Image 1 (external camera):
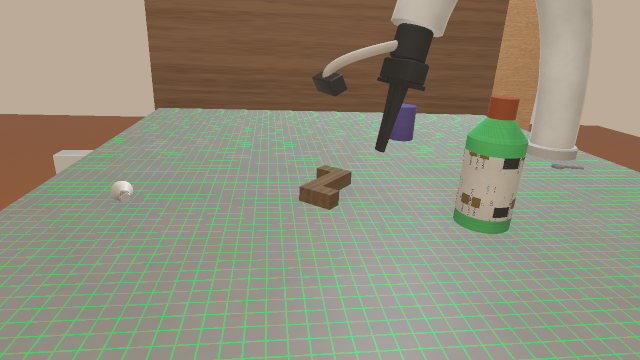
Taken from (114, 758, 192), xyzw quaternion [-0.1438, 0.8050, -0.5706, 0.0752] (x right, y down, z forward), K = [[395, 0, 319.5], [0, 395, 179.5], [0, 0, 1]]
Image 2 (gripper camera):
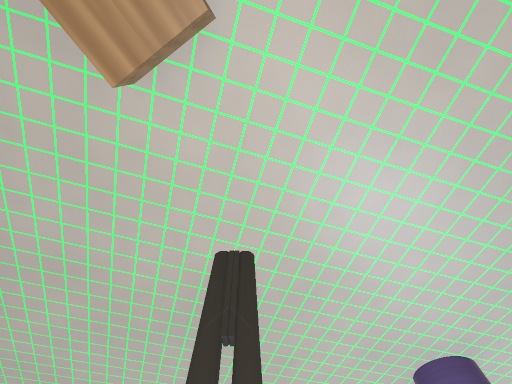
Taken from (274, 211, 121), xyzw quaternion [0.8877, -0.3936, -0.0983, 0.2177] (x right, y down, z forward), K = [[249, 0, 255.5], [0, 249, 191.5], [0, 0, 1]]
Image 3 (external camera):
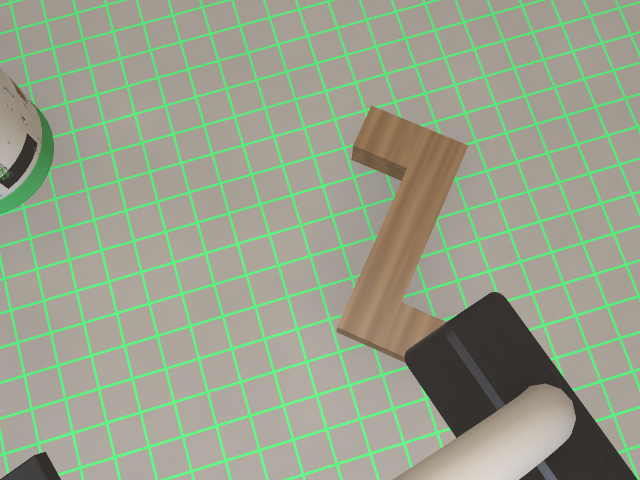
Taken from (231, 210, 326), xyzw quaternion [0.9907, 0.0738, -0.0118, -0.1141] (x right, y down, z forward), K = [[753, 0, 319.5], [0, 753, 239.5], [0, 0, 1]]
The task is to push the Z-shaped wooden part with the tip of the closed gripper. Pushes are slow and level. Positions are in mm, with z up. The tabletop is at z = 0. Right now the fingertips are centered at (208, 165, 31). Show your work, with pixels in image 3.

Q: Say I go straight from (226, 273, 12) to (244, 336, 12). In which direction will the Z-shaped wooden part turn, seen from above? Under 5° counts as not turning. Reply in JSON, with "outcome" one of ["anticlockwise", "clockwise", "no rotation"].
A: Center of mass: (402, 238)
Path: (335, 262) to (395, 131)
Looking along the push, its line passes 22 mm left of the center of mass.
Pushing on the left turns it clockwise.
Answer: {"outcome": "clockwise"}
